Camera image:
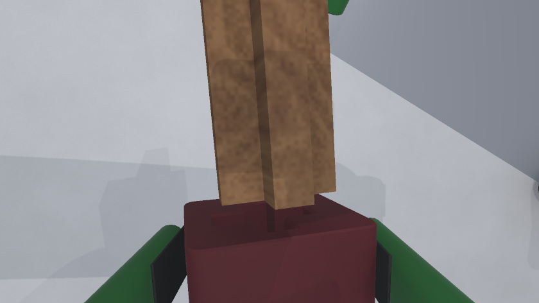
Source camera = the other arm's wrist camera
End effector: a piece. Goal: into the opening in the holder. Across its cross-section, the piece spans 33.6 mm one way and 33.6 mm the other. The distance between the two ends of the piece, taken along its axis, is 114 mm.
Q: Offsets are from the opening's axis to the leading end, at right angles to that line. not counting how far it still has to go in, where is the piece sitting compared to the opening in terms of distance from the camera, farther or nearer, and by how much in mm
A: nearer, 15.5 mm

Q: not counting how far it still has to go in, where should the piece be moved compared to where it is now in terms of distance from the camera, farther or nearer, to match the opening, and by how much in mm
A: farther, 15.5 mm

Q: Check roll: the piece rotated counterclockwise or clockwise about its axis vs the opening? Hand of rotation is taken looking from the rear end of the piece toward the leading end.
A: Clockwise

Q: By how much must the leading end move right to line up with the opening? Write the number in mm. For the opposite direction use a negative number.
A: -4.6

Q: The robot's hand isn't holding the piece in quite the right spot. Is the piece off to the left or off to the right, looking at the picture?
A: It's off to the right.

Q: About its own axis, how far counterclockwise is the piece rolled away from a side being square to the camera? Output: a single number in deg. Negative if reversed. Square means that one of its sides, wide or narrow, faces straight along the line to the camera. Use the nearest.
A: 14.4

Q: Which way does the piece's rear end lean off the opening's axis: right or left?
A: Left

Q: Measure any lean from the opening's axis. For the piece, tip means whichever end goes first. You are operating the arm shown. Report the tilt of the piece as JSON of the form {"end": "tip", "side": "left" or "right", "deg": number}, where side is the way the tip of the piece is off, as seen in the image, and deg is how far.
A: {"end": "tip", "side": "right", "deg": 2.3}

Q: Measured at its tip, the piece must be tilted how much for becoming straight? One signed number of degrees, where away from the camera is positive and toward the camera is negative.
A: +2.1°

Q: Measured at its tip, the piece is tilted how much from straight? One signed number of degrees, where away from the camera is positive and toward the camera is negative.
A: -2.1°

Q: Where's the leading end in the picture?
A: (277, 195)

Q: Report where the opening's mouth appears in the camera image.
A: (263, 213)

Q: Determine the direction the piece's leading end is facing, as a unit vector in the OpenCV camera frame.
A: [0.07, 0.99, 0.13]

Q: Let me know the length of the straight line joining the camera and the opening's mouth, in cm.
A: 10.7 cm

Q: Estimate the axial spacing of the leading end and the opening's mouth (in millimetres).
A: 10.3

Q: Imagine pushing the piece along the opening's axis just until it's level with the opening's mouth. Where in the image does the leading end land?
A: (278, 228)

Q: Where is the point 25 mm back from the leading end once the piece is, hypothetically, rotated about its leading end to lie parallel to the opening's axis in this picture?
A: (274, 109)

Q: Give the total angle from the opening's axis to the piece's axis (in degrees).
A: 3.1
